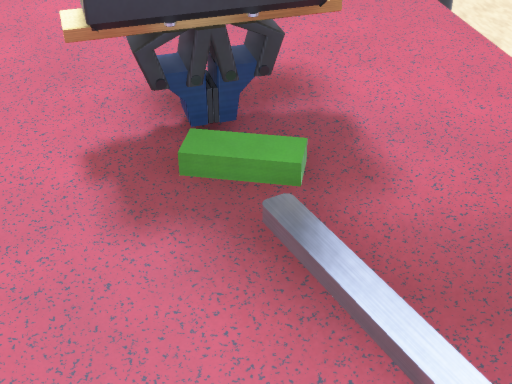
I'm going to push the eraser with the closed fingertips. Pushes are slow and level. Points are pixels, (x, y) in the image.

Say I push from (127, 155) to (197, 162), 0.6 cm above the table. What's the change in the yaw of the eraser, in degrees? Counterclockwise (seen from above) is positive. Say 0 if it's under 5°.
19
